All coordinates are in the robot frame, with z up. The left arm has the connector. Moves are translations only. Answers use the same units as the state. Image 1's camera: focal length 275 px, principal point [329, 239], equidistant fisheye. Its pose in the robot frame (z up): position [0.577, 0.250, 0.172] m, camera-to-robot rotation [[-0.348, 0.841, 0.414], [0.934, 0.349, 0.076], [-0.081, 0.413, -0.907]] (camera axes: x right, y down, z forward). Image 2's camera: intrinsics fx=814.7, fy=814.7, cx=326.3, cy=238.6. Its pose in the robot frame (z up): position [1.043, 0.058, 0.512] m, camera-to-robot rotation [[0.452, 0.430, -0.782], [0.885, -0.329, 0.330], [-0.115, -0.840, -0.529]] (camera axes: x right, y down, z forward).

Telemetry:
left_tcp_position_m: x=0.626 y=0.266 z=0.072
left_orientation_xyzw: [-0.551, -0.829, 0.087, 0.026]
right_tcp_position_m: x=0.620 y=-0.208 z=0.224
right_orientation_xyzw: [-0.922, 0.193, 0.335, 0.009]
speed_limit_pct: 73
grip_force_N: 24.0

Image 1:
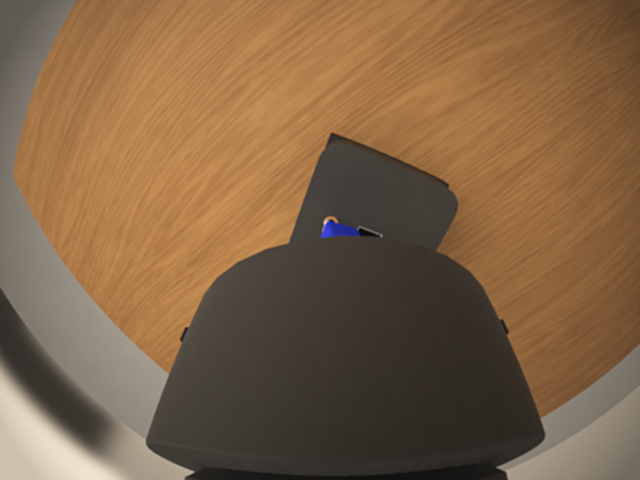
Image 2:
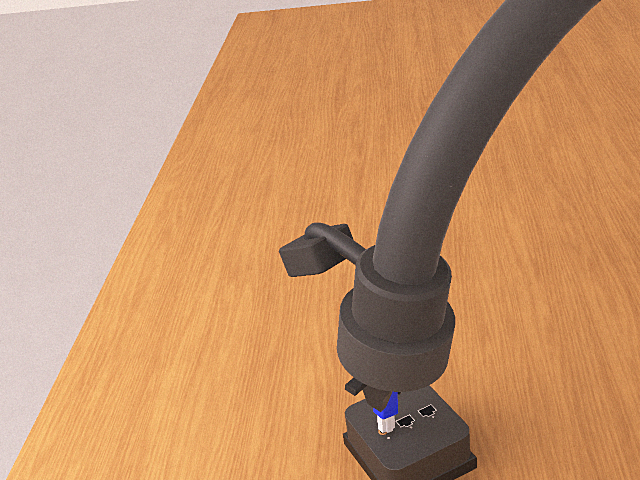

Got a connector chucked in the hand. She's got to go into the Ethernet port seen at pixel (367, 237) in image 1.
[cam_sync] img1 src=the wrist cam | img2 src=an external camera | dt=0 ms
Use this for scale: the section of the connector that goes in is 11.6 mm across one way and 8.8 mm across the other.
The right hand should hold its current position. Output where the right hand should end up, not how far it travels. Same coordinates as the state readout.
x=0.620 y=-0.208 z=0.224
